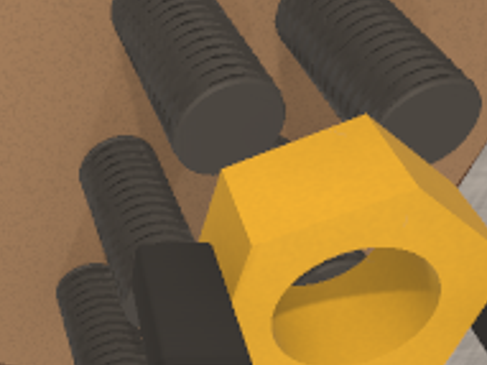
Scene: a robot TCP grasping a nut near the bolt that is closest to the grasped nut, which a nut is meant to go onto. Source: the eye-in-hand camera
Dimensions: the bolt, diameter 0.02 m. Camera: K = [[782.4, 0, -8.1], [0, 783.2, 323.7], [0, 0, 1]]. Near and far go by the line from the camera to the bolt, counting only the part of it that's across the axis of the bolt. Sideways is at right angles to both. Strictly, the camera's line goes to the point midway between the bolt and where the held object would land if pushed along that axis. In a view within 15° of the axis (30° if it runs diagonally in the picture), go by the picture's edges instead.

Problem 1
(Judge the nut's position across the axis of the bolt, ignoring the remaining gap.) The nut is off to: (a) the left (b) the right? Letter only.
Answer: b
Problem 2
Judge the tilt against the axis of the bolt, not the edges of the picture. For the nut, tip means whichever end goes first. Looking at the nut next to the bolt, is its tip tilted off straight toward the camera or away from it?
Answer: Its tip is tilted off away from the camera.
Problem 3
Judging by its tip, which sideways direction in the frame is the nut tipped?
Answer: Right
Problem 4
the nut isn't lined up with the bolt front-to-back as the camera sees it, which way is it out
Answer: forward, toward the camera
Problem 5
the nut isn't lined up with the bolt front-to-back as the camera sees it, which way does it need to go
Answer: back, away from the camera
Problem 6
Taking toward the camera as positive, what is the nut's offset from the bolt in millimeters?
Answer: 1.1 mm
